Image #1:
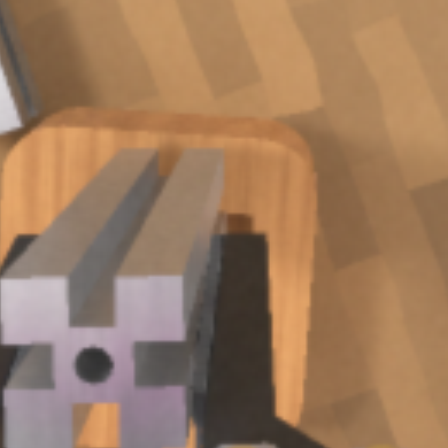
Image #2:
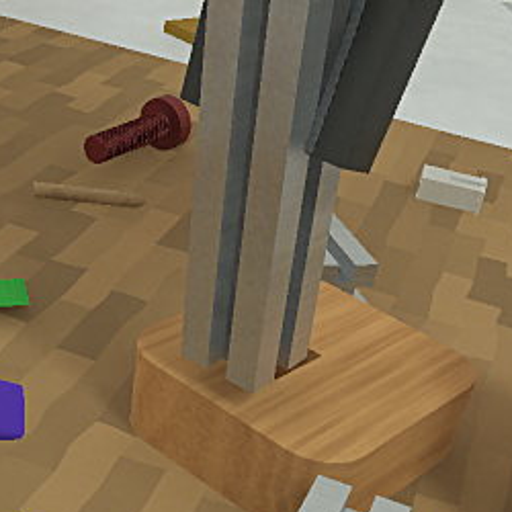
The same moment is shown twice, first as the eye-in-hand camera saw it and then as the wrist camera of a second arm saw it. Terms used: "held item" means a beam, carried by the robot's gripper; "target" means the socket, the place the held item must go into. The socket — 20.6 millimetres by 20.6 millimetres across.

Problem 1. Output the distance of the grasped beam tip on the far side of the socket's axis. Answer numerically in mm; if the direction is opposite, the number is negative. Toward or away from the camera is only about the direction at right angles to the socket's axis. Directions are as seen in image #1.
-12.6

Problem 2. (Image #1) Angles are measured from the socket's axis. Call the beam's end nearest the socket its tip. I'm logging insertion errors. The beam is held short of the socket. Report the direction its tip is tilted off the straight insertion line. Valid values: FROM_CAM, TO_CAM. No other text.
FROM_CAM

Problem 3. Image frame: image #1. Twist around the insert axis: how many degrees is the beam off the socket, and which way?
4.2°, counterclockwise

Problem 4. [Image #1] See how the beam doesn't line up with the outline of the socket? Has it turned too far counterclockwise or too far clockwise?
counterclockwise
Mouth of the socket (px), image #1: (200, 260)
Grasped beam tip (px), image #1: (173, 198)
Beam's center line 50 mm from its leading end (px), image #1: (140, 266)
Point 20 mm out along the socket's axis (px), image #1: (191, 295)
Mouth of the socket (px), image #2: (262, 349)
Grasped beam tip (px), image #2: (244, 355)
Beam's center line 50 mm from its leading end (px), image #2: (274, 129)
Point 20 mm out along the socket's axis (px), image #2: (277, 272)
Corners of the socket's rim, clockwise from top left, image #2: (201, 343), (257, 318), (322, 355), (267, 383)
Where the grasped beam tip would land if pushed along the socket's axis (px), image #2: (239, 380)
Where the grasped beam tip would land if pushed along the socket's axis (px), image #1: (176, 190)

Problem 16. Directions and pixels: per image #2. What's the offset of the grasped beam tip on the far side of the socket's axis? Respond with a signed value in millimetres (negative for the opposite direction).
-14.9

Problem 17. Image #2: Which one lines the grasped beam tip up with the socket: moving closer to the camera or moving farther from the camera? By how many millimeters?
Farther, 14.9 mm
